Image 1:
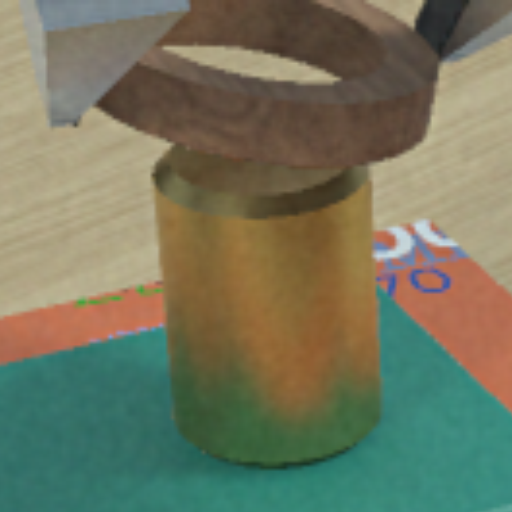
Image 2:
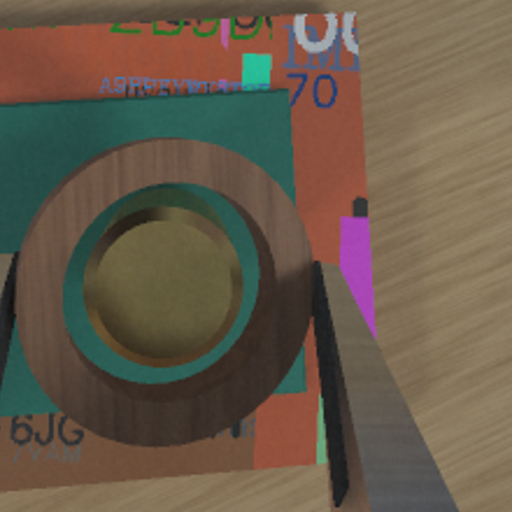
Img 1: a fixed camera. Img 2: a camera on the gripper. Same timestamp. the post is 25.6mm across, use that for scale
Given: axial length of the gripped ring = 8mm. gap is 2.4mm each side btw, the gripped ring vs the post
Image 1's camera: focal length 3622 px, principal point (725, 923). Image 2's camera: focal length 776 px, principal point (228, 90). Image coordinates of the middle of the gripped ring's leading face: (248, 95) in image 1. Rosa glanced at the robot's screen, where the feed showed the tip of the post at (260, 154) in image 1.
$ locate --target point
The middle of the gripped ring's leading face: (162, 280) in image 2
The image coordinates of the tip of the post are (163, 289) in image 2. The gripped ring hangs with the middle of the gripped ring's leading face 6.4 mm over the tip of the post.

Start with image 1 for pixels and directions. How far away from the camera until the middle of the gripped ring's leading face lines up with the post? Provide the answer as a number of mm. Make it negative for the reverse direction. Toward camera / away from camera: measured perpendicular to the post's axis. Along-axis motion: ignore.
-2.6
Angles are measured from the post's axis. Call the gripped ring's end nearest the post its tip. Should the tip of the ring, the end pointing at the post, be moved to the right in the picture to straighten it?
Yes
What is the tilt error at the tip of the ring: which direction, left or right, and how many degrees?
Left, 12°
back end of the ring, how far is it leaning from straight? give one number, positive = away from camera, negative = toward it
+4°
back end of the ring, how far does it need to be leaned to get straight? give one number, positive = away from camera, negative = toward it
-4°
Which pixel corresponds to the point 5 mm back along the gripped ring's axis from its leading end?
(254, 54)
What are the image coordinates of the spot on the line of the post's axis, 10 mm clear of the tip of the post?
(255, 75)
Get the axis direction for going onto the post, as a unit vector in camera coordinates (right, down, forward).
[-0.01, 0.80, 0.61]
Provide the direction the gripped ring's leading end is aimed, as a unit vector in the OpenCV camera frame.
[-0.21, 0.83, 0.52]
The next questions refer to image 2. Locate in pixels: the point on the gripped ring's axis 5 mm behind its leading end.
(169, 287)
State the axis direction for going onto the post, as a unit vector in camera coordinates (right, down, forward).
[-0.07, 0.03, 1.00]
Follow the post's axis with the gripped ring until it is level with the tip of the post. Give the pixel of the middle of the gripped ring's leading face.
(163, 271)
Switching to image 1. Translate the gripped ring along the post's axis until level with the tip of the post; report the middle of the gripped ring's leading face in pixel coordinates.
(251, 145)
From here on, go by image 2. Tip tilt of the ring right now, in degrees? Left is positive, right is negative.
+12°
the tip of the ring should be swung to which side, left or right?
right
